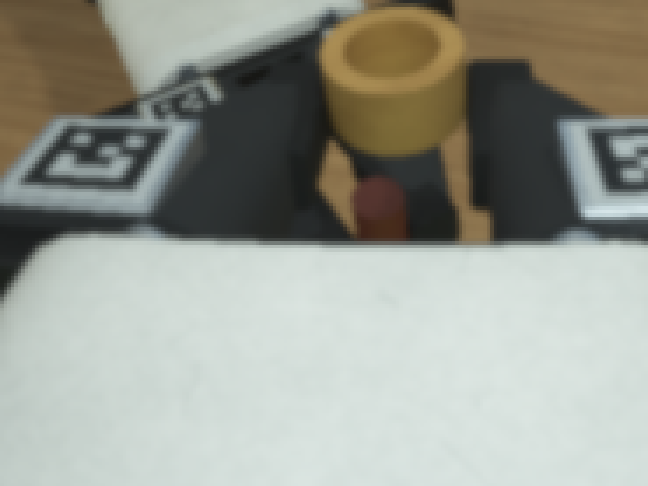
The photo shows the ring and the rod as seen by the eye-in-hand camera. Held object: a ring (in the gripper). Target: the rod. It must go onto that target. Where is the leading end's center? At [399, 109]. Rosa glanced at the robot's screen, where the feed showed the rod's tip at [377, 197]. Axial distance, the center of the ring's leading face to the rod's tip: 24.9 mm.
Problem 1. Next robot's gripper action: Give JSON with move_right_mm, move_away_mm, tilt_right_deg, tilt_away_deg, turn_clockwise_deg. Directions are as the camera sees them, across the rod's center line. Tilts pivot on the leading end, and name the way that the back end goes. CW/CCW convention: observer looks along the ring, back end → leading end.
{"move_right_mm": -4.7, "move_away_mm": 4.2, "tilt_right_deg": 2, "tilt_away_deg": -5, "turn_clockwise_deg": 0}
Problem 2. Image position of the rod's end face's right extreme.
[403, 195]
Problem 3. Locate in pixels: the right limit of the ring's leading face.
[466, 101]
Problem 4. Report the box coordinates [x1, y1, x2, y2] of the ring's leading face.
[331, 67, 467, 157]
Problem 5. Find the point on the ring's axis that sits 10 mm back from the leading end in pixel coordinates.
[392, 53]
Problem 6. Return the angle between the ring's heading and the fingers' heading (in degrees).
75
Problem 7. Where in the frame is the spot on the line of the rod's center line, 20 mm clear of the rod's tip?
[367, 115]
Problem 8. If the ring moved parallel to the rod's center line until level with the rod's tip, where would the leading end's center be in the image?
[407, 214]
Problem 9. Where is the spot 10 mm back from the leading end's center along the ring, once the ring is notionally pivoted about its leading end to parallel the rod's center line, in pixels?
[395, 57]
